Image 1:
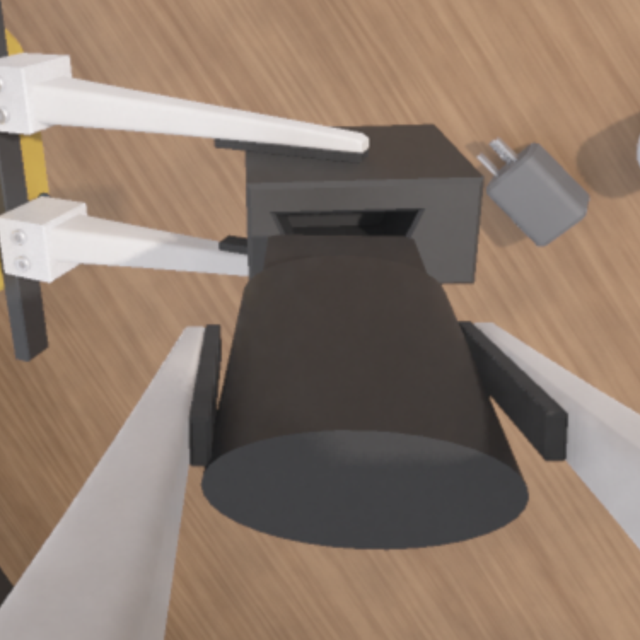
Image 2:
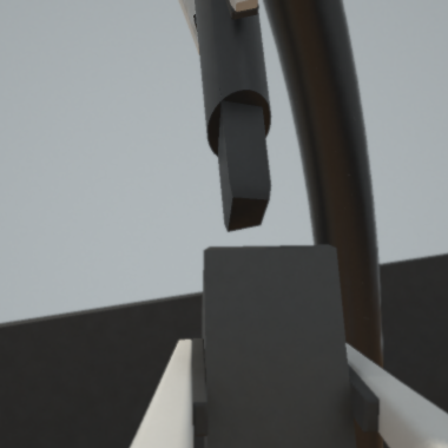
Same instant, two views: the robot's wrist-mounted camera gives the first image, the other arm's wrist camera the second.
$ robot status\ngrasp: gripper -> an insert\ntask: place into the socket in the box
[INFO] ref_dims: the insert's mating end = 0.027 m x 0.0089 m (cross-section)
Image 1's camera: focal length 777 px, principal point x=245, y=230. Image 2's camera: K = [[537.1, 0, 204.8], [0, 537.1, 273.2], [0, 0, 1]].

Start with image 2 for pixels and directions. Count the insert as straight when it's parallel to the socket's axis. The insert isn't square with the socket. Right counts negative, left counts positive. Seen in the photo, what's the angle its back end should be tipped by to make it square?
-3°
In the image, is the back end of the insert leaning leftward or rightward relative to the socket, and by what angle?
Leftward, 3°
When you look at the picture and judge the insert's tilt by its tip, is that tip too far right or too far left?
The tip is too far right.
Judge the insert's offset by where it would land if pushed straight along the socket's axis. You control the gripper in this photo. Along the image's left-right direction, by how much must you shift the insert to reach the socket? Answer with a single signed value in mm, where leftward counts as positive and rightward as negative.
-1.6 mm
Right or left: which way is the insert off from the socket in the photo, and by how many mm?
Left, 1.6 mm
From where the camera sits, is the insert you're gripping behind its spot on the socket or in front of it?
In front
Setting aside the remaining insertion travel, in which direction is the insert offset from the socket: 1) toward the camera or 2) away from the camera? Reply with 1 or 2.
1
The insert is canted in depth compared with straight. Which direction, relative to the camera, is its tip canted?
Away from the camera
